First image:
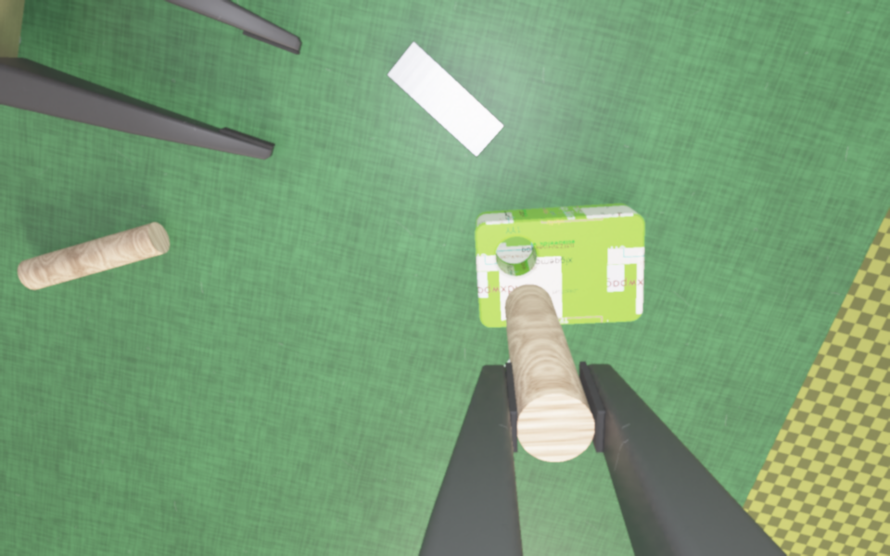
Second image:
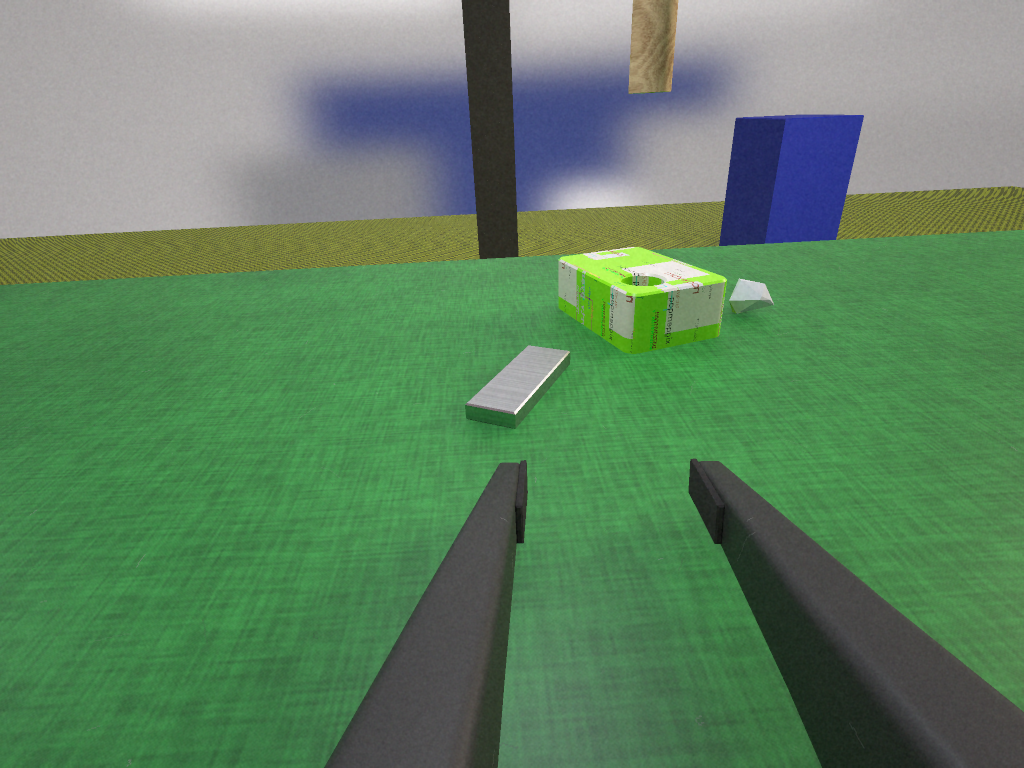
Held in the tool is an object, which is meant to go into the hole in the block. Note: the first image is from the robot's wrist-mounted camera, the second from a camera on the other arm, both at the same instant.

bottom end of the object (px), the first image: (528, 306)
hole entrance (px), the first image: (516, 257)
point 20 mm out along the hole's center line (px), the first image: (518, 268)
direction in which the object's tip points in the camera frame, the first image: [0.07, -0.30, 0.95]
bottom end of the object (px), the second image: (649, 92)
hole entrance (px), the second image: (642, 279)
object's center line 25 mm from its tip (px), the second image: (654, 18)
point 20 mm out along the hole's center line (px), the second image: (645, 236)
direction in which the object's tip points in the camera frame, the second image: [0.04, 0.89, 0.45]
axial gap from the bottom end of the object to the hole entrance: 0.0772 m
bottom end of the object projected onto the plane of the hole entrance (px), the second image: (637, 280)
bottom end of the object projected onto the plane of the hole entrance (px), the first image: (516, 251)
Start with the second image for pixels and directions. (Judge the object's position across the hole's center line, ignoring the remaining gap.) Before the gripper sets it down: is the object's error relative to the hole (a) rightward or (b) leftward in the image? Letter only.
b
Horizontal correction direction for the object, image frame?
right
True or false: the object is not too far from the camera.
True
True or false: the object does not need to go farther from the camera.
False
